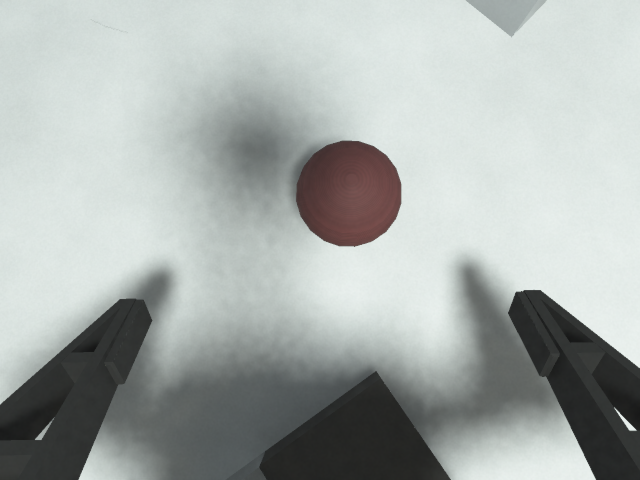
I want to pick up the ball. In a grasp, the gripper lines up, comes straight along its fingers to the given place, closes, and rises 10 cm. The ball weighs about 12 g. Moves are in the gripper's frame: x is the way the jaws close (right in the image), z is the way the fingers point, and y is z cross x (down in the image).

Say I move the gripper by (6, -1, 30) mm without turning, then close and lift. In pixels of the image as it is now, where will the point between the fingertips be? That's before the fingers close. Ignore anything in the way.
(344, 233)

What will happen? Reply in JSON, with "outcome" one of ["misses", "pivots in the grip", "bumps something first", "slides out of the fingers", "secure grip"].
{"outcome": "slides out of the fingers"}

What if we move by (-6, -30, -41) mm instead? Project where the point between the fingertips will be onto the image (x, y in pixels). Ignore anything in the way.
(282, 377)

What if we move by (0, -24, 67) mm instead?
(324, 119)
